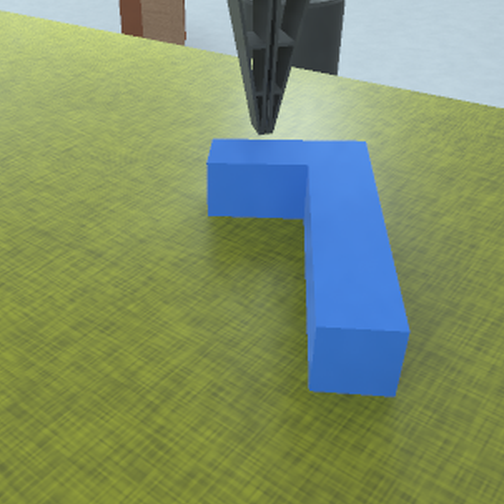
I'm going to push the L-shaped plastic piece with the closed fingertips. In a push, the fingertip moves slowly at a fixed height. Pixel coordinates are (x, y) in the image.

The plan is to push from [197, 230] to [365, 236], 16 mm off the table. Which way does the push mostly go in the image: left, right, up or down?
right

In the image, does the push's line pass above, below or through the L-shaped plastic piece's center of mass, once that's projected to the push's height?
Below it

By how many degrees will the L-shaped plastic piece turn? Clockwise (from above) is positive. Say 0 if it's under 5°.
-19
